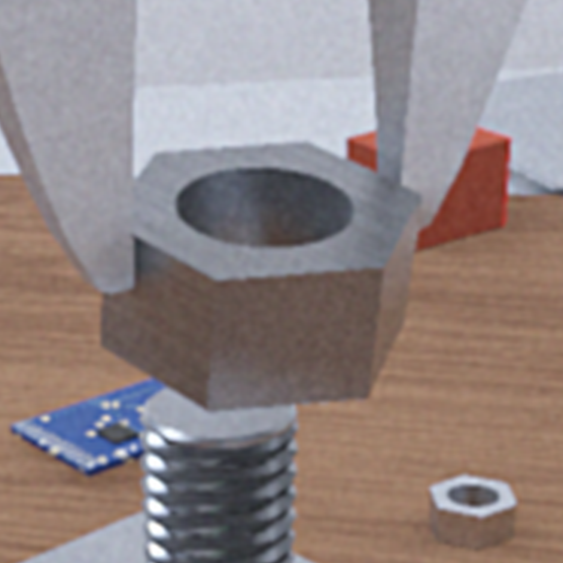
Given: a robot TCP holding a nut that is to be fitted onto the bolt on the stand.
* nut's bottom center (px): (253, 335)
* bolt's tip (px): (218, 406)
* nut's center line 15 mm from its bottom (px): (262, 222)
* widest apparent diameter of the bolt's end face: 144 px
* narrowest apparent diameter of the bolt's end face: 59 px
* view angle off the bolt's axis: 65°
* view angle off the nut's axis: 60°
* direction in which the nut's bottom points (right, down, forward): [0.03, 0.80, 0.60]
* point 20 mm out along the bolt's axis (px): (219, 256)
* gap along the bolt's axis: 13 mm
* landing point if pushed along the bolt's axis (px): (252, 433)
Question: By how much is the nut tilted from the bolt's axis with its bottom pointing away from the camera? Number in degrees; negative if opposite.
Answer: 8
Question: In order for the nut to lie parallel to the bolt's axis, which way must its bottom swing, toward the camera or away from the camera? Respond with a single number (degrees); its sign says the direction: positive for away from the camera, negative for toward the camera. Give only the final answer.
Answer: -8
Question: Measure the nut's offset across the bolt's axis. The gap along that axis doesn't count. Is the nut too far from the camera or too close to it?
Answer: Too close to the camera, by 8 mm.
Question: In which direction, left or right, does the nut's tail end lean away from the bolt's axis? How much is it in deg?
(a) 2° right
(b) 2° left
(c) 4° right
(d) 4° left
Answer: c
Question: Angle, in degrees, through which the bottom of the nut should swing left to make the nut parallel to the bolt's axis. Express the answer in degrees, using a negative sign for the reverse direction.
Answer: -4
